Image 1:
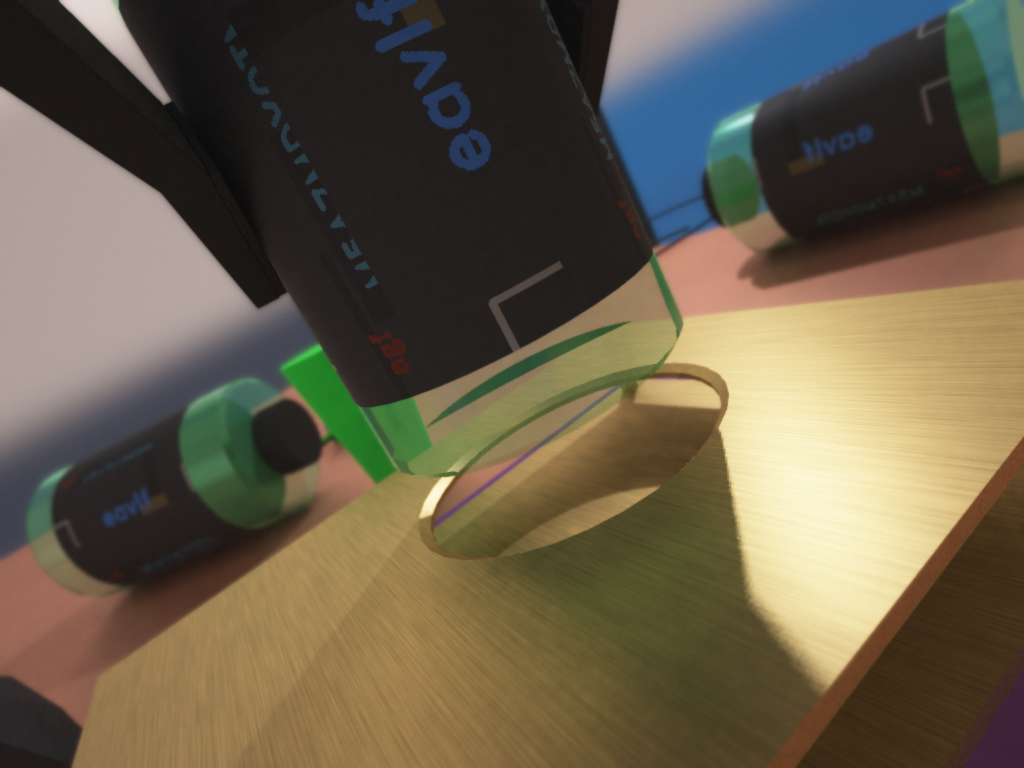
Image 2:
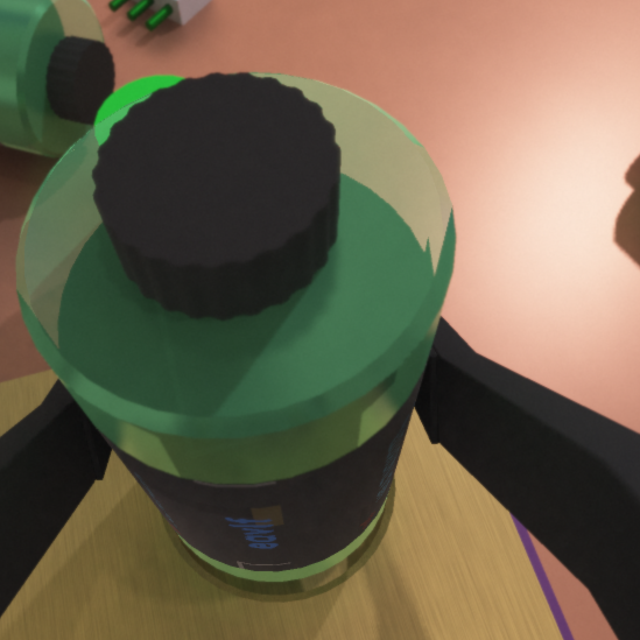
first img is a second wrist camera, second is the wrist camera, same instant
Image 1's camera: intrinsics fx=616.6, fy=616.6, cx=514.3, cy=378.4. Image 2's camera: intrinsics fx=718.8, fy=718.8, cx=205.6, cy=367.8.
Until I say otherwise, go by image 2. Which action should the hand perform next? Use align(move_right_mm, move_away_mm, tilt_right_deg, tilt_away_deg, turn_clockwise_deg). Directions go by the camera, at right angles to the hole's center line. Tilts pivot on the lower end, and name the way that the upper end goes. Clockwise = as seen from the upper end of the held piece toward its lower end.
align(-0.2, -0.1, 0, 0, 0)
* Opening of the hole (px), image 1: (564, 446)
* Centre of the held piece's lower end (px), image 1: (536, 390)
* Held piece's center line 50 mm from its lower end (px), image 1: (409, 146)
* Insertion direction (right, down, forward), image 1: [0.45, 0.86, 0.25]
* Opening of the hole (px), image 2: (273, 479)
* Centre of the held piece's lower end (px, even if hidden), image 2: (271, 464)
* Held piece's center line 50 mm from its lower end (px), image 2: (256, 384)
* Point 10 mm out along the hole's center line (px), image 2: (271, 468)
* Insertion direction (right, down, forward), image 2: [0.14, 0.44, 0.89]
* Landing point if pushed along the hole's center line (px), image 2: (274, 479)
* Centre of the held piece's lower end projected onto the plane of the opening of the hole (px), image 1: (565, 445)
